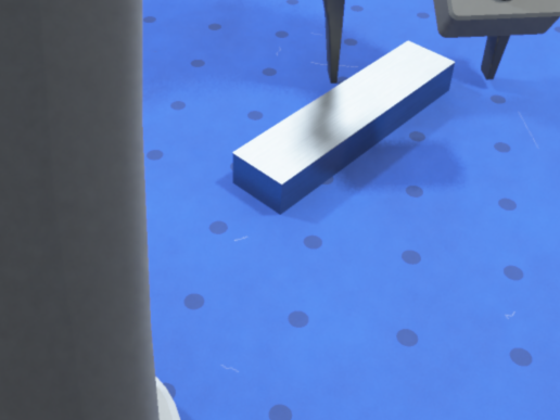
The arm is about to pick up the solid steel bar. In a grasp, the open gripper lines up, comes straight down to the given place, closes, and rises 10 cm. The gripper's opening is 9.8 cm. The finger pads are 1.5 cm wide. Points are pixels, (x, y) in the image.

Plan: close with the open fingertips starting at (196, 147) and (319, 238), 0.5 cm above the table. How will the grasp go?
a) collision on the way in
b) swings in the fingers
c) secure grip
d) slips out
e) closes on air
b
